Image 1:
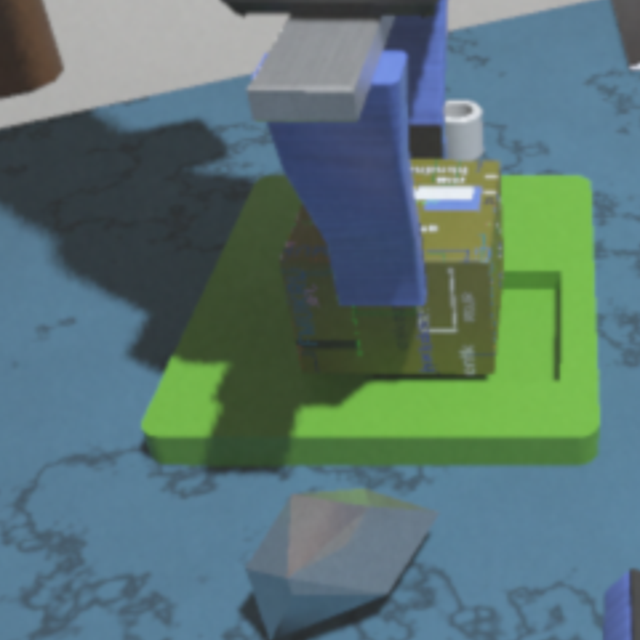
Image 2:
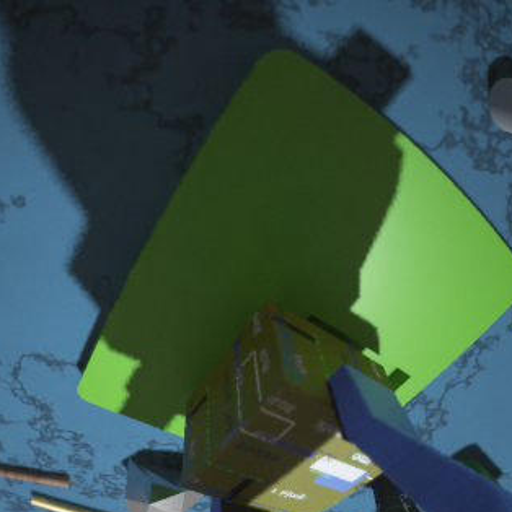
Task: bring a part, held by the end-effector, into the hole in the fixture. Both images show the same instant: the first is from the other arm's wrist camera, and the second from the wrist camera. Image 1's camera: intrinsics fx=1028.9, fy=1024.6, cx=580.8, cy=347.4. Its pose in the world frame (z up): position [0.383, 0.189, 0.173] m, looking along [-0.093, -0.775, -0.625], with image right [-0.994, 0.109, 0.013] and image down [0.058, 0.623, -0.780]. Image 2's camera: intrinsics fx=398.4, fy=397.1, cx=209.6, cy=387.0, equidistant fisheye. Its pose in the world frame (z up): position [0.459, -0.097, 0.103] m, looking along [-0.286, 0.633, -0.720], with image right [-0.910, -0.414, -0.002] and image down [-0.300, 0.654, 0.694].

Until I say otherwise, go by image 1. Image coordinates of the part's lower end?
(410, 318)

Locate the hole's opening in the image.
(470, 322)

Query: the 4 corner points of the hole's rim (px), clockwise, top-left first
(390, 270), (561, 271), (560, 381), (364, 380)

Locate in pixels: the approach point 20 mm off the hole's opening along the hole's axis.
(465, 258)

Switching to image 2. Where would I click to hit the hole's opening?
(319, 394)

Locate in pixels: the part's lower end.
(284, 383)

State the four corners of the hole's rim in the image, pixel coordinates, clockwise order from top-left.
(311, 314), (411, 376), (324, 451), (224, 412)

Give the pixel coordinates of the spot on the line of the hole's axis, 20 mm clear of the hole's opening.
(331, 440)

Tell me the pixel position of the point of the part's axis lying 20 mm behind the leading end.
(293, 430)

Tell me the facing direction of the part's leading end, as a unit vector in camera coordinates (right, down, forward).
[0.00, -0.69, 0.72]

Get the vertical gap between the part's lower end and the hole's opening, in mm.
1.8

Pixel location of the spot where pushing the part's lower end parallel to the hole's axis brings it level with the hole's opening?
(283, 379)

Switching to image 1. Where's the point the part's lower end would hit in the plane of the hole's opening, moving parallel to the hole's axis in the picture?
(411, 323)

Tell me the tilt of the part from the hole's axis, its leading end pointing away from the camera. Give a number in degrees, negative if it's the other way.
0

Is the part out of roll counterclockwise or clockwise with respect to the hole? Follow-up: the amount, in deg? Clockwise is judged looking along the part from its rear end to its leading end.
0 degrees

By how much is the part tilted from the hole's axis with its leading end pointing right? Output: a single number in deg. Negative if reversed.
0

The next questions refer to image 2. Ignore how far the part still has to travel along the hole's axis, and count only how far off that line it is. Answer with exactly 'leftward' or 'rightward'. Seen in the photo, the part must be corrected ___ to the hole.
rightward

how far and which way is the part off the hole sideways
10.7 mm left
